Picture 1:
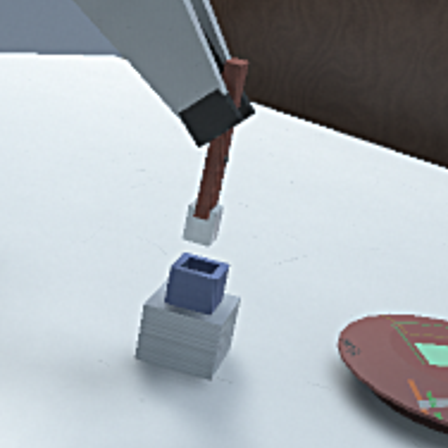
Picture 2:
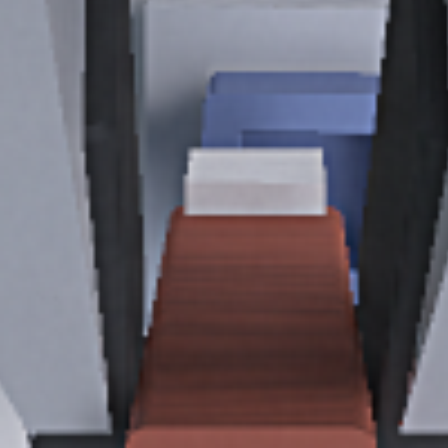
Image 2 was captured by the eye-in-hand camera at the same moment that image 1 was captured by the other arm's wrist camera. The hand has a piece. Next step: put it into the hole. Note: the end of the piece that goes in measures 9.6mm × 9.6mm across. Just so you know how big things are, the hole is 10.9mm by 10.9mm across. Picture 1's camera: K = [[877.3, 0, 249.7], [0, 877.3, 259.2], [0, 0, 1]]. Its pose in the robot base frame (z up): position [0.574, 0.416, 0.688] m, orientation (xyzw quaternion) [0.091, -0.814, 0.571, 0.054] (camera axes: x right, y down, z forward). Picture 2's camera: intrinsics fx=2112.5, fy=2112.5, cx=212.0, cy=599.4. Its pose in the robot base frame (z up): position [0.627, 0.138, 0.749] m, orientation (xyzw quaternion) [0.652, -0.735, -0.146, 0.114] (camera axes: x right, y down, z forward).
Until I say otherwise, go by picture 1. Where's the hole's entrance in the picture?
(200, 265)
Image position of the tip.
(199, 239)
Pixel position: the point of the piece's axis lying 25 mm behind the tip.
(214, 167)
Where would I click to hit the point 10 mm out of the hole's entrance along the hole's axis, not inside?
(205, 238)
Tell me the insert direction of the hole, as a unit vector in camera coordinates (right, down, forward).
[-0.19, 0.92, 0.34]
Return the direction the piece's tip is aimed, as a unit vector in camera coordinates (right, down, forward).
[-0.22, 0.91, 0.34]
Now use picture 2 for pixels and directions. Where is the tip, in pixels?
(255, 213)
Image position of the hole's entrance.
(309, 203)
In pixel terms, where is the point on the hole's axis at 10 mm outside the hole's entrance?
(311, 228)
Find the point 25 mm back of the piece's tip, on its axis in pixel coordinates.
(254, 298)
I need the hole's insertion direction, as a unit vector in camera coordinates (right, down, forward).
[0.02, -0.36, 0.93]
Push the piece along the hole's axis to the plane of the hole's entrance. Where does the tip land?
(256, 188)
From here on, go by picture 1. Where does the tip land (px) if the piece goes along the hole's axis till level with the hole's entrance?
(194, 268)
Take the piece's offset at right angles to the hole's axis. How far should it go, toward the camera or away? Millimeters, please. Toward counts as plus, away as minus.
-4 mm
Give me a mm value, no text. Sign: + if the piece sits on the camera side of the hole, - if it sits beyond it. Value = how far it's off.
4
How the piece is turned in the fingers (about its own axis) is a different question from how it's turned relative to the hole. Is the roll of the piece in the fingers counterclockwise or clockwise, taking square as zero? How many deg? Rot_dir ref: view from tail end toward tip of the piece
0 degrees
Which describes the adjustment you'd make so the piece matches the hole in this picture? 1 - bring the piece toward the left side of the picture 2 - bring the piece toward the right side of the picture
2
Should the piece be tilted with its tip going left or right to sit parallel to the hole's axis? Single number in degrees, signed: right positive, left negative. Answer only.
+1
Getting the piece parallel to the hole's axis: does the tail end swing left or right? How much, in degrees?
1 degree left
